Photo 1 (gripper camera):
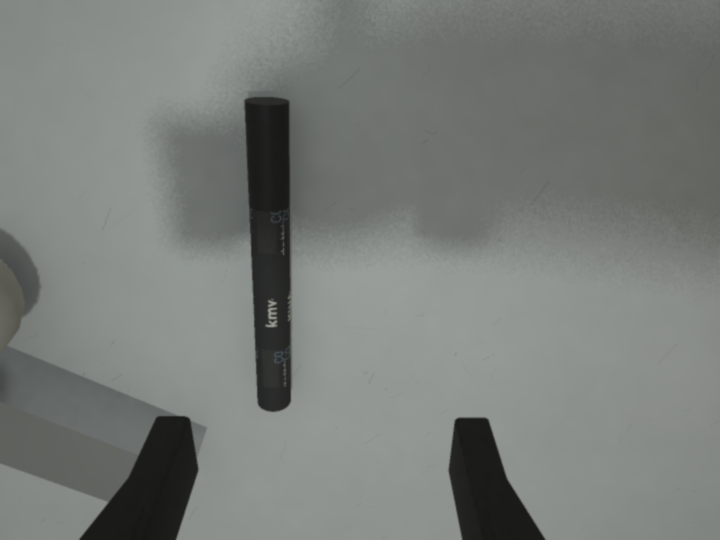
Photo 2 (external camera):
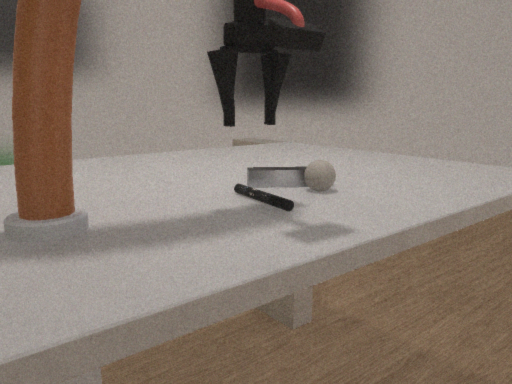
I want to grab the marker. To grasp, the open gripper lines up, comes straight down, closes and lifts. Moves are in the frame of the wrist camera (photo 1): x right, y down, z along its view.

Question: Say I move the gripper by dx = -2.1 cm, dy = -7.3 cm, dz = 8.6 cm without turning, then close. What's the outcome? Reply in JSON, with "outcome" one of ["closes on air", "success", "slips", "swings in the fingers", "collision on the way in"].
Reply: {"outcome": "success"}

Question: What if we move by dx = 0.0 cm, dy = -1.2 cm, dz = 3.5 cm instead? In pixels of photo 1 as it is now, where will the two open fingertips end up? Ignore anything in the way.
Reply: [230, 367] and [431, 368]

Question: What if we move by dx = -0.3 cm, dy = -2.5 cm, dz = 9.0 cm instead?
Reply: [255, 311] and [406, 312]

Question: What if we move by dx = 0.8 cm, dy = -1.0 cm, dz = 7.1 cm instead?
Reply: [275, 354] and [439, 355]

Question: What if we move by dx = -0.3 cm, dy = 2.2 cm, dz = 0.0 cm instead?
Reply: [181, 535] and [437, 535]

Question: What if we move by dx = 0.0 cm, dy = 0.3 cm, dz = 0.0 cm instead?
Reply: [195, 456] and [451, 457]

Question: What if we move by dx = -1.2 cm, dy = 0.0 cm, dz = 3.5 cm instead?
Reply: [189, 408] and [391, 409]

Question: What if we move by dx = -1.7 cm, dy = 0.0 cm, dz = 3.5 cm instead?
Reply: [171, 407] and [374, 408]
